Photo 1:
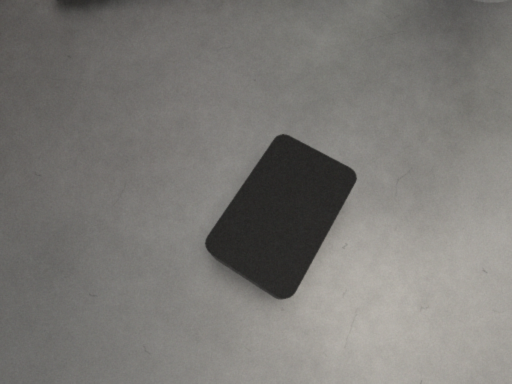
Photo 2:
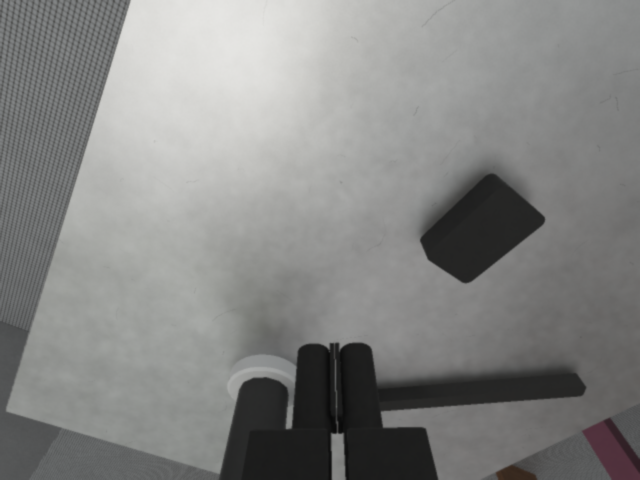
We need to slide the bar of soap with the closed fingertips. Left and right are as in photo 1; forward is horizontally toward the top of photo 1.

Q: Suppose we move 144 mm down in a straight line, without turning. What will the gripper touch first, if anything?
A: Nothing
